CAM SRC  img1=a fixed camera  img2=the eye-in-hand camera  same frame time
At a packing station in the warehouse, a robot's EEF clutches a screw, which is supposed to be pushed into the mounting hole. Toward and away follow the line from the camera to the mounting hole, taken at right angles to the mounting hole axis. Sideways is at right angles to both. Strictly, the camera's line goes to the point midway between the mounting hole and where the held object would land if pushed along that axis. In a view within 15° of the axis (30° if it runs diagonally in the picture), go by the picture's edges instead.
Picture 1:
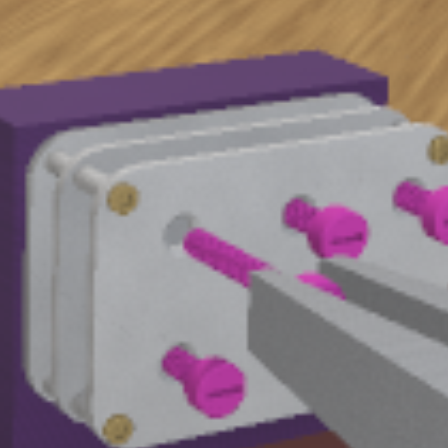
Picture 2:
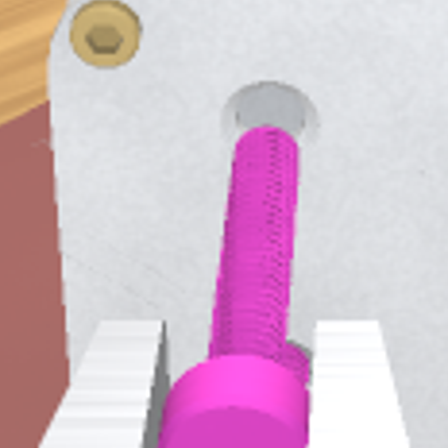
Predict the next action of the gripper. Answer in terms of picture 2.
It's lined up and straight, so slide it straight in.
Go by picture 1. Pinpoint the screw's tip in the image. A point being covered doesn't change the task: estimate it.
[195, 242]
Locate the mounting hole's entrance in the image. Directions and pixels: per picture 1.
[182, 234]
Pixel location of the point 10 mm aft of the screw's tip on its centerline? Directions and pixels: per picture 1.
[222, 257]
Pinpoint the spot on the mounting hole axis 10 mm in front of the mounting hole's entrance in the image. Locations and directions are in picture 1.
[209, 249]
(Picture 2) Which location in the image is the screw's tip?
[267, 153]
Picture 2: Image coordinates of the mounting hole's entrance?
[269, 124]
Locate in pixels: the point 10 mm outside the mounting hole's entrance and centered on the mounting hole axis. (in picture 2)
[263, 183]
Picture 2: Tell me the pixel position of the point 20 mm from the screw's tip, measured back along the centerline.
[254, 280]
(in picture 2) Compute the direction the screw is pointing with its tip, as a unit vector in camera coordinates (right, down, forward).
[0.00, -0.44, 0.90]
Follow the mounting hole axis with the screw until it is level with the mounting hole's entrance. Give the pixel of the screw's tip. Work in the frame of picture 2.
[269, 125]
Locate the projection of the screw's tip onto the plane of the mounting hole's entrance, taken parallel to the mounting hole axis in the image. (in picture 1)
[182, 235]
